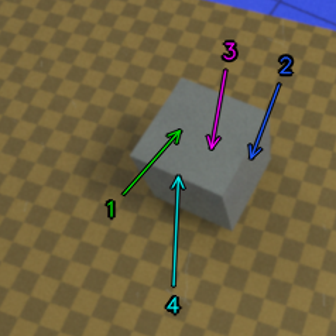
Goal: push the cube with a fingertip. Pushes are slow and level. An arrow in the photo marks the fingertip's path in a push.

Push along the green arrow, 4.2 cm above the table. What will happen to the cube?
It slides, and turns clockwise by about 20° (seen from above).
